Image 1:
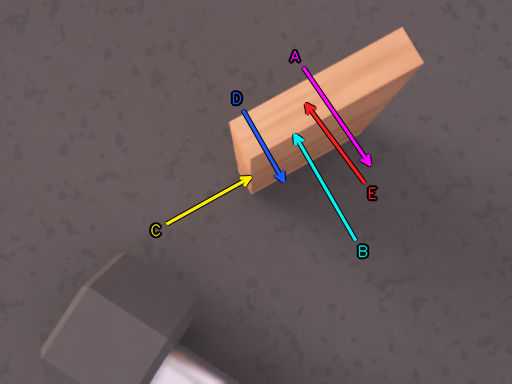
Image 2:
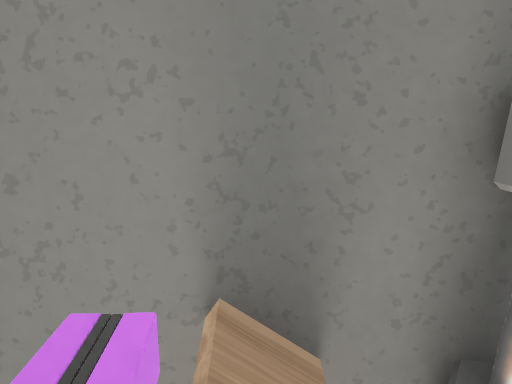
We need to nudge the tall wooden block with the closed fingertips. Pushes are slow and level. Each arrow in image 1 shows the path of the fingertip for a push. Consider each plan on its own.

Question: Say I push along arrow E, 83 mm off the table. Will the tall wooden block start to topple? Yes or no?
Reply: Yes

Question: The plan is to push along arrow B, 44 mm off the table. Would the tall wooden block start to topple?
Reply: Yes.
